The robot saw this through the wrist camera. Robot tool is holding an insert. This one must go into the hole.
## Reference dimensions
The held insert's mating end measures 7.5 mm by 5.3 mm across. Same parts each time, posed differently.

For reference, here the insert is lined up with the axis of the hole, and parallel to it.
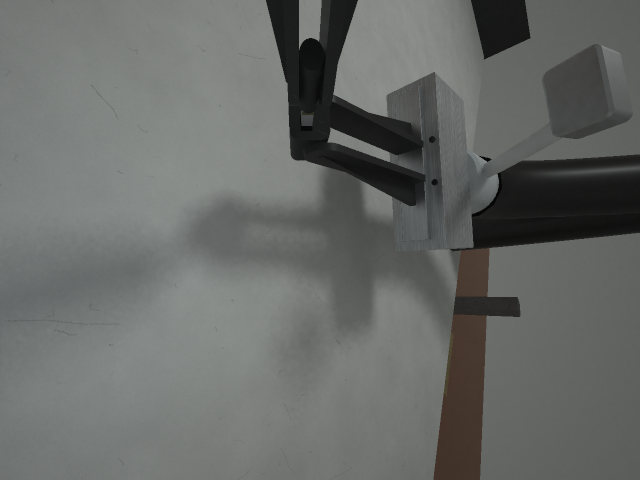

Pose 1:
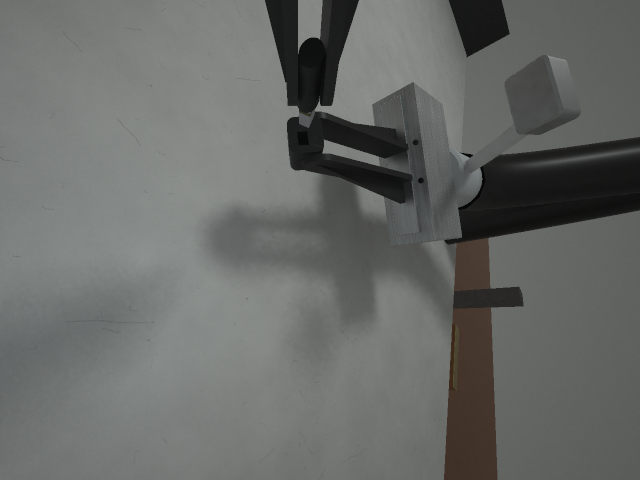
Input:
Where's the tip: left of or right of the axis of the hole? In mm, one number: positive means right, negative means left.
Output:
1.3

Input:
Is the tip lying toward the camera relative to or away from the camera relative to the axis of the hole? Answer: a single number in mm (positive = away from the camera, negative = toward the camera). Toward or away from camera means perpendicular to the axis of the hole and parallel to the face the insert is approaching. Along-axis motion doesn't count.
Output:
-2.9

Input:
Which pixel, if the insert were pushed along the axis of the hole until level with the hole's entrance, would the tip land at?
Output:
(304, 143)

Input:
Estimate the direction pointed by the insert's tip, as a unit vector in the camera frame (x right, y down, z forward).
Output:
[-0.08, 0.07, 0.99]

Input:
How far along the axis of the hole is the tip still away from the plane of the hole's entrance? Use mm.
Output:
28.5 mm

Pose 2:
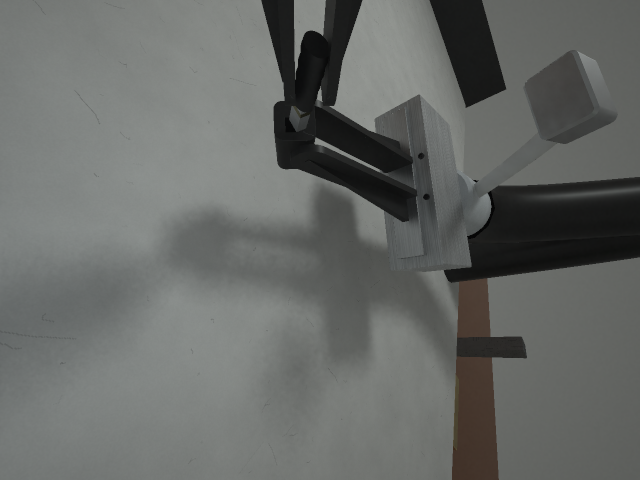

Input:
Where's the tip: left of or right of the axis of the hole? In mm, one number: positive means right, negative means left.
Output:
3.0

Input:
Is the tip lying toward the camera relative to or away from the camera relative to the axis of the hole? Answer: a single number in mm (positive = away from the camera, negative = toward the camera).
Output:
-1.7

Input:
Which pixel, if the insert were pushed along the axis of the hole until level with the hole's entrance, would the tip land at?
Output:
(297, 127)

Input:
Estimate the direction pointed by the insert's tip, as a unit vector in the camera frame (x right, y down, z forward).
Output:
[-0.22, 0.20, 0.96]

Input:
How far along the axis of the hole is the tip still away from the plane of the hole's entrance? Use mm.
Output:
3.1 mm

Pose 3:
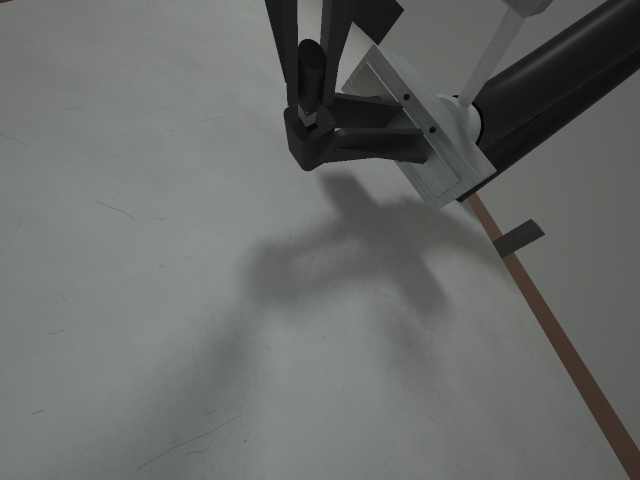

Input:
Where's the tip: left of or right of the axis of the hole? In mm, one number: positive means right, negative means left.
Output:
-1.2

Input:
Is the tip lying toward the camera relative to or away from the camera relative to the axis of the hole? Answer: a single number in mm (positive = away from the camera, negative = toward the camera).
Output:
2.1

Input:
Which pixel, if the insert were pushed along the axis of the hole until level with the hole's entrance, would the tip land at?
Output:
(306, 119)

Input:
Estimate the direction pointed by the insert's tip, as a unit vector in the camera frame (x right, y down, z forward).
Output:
[-0.09, 0.05, 1.00]

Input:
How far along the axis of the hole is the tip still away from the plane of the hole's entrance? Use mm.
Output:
0.8 mm

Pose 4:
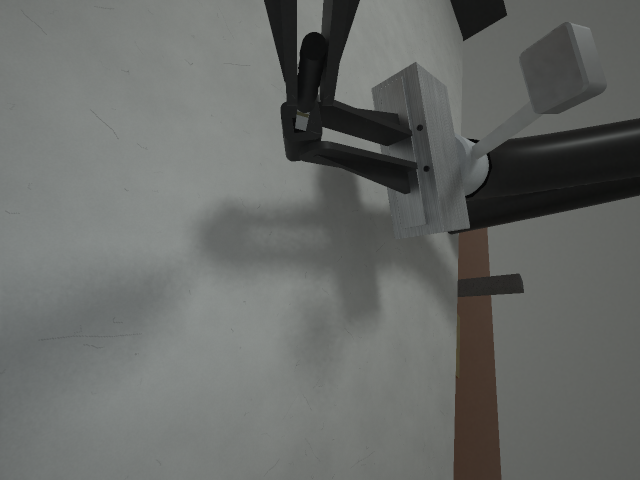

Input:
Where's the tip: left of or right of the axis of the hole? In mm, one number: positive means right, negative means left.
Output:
1.5

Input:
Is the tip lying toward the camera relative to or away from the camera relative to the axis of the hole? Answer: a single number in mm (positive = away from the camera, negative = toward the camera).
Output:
-4.4

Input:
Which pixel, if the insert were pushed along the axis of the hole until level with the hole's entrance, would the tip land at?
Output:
(301, 133)

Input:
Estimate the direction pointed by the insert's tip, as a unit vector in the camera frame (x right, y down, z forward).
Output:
[-0.15, 0.17, 0.97]

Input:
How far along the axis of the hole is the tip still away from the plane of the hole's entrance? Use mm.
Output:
11.7 mm

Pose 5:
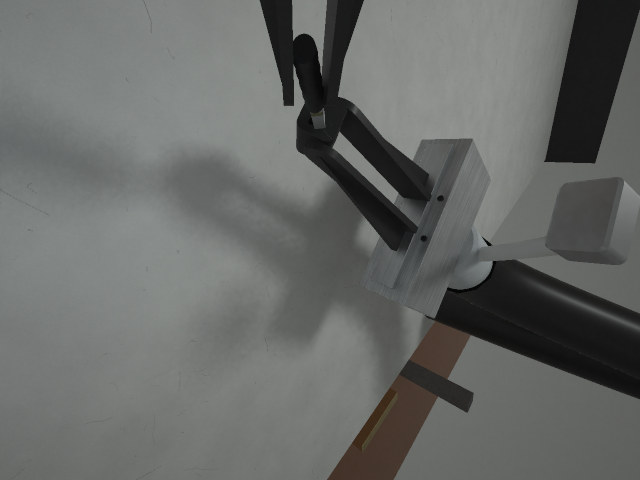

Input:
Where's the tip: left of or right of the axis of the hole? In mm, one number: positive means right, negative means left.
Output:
1.8

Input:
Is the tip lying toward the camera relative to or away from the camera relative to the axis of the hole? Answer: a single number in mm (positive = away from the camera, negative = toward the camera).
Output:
-2.0

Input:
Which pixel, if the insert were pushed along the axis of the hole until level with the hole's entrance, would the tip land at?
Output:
(319, 122)

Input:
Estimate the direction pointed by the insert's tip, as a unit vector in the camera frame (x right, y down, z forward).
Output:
[0.12, 0.13, 0.98]

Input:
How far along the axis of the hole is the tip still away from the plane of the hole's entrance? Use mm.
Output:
1.3 mm

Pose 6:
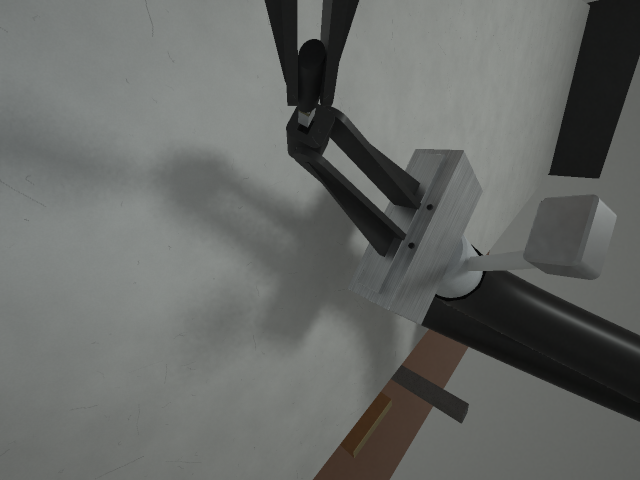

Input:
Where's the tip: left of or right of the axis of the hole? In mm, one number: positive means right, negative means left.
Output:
0.1

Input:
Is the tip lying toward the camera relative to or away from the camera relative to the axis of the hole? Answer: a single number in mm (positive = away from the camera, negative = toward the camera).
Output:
0.0

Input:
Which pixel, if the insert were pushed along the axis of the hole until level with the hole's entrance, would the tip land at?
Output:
(305, 125)

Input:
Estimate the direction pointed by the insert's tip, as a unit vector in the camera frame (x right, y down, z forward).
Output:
[-0.09, 0.05, 1.00]

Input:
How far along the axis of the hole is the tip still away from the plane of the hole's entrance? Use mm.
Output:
7.1 mm

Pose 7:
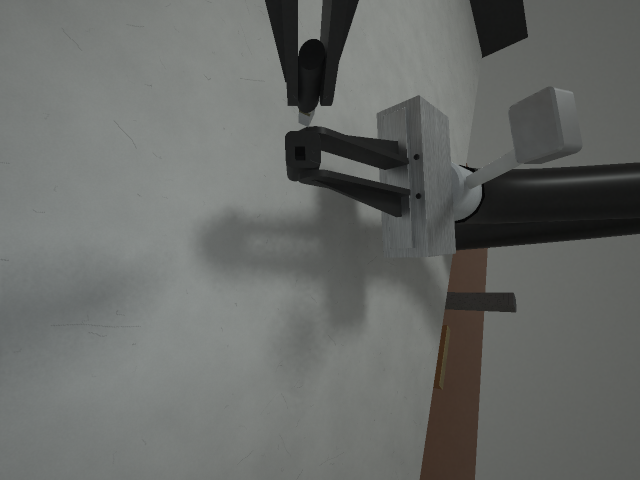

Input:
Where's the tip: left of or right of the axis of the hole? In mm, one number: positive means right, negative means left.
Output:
2.0

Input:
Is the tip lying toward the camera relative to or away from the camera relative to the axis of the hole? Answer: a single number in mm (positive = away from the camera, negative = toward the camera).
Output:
8.1

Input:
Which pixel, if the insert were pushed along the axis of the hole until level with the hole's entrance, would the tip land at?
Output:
(304, 140)

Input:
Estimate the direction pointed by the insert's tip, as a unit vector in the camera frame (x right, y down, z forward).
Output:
[-0.09, 0.05, 1.00]

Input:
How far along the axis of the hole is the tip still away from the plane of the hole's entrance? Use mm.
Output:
27.6 mm
